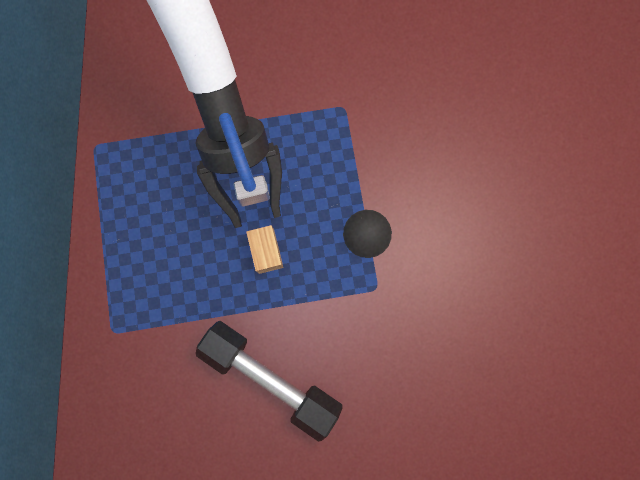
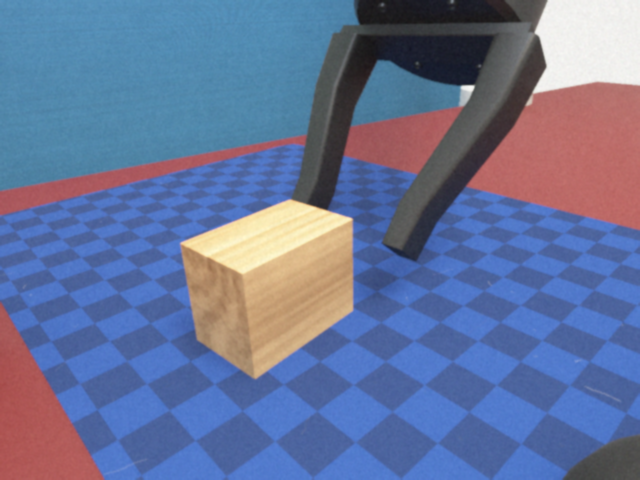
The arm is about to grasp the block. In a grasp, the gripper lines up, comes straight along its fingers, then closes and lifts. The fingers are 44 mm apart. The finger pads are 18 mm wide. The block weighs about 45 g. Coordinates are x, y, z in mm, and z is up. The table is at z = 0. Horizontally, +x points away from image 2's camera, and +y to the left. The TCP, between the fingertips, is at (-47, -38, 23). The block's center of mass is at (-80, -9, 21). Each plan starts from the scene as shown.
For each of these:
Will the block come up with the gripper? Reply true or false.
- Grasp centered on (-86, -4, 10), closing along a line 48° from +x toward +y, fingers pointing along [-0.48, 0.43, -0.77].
true
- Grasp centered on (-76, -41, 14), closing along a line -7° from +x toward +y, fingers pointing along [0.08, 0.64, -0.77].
false
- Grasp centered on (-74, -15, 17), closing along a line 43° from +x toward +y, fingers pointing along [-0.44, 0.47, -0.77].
true
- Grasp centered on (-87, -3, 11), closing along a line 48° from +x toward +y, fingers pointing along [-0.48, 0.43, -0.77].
true
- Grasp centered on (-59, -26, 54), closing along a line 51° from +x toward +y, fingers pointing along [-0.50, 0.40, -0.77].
false
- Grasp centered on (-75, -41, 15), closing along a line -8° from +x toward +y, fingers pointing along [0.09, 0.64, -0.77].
false
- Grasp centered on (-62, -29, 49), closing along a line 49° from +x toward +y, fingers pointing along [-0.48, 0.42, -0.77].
false
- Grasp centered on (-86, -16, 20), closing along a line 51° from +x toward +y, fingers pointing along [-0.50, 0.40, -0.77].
false
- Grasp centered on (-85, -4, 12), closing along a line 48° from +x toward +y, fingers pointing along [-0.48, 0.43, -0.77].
true
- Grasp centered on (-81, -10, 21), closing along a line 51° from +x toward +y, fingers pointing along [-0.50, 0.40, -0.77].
true
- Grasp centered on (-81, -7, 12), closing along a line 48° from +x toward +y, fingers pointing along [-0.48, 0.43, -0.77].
true
